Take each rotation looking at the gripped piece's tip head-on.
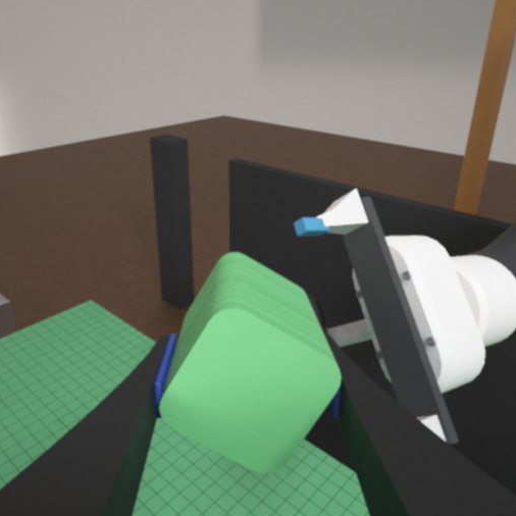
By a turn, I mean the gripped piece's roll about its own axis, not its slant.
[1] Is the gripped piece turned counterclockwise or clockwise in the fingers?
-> Counterclockwise
